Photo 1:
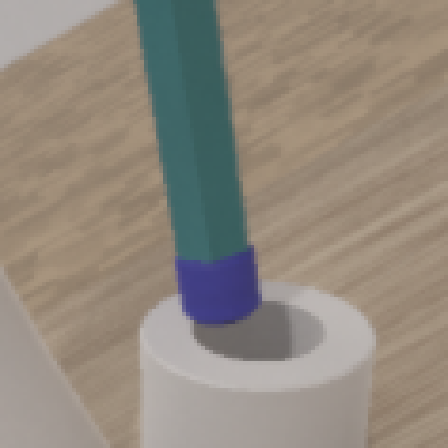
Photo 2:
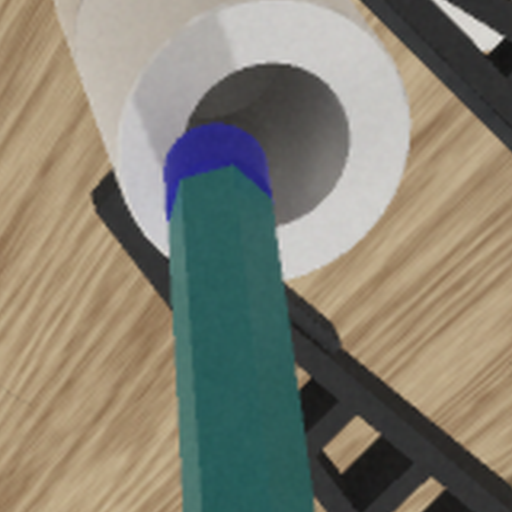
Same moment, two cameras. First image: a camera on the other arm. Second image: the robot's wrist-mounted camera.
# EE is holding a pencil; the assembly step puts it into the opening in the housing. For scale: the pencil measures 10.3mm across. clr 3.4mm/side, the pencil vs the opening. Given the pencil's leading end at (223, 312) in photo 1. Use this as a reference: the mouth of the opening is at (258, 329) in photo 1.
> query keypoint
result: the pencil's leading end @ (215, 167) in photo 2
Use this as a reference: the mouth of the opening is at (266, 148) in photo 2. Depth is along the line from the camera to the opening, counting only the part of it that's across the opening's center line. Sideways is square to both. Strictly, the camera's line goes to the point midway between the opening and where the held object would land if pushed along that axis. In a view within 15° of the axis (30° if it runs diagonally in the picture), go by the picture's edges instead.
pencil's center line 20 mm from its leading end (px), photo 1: (200, 160)
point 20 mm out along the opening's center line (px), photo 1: (263, 179)
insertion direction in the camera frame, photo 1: [-0.03, 0.81, 0.58]
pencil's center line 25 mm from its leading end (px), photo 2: (228, 305)
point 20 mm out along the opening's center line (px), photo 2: (313, 236)
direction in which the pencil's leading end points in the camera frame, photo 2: [-0.08, -0.69, 0.72]
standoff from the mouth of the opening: 0.8 mm
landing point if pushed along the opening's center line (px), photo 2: (213, 164)
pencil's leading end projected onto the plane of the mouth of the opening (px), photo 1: (223, 317)

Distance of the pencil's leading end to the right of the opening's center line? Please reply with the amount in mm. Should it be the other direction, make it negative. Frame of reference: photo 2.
-5.3

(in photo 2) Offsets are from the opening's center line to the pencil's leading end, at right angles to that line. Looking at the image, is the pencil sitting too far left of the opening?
Yes

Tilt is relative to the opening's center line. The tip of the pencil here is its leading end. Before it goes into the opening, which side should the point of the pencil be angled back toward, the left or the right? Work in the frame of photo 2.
It should be angled back toward the left.

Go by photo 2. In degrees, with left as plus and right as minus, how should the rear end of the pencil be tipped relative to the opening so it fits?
-10°

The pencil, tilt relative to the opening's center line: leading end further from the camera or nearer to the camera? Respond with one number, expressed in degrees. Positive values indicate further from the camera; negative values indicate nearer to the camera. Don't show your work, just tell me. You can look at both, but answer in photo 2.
0
